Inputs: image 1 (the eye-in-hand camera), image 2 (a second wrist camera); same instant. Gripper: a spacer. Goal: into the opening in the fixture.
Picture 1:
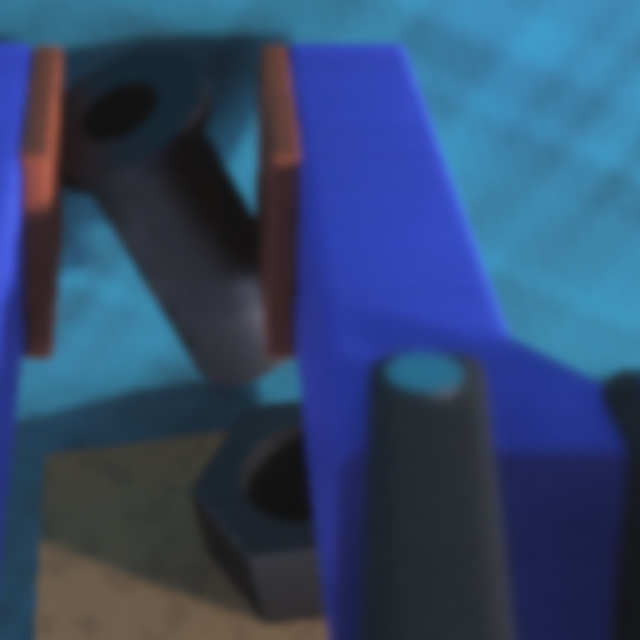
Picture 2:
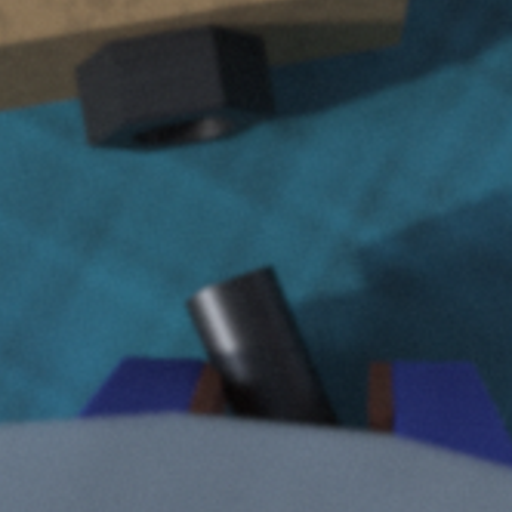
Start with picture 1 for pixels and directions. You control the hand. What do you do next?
Tilt the spacer's rear end 13° right and 3° to the near side, pivoting on its tip. Shift the spacer 2.1 mm right and 0.6 mm to the near side. Then slide it straight in.
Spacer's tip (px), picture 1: (249, 336)
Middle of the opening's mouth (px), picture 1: (304, 472)
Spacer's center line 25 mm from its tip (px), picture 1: (129, 128)
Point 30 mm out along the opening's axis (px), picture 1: (250, 229)
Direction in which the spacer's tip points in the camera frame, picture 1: [0.41, 0.72, 0.56]
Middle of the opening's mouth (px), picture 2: (182, 132)
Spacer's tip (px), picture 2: (228, 284)
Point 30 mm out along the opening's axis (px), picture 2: (228, 398)
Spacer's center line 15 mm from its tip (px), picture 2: (281, 409)
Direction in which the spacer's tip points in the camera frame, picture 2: [-0.39, -0.92, 0.00]
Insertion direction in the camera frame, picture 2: [-0.17, -0.98, 0.02]
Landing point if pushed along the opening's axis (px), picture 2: (201, 129)
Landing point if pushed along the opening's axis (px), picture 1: (281, 472)
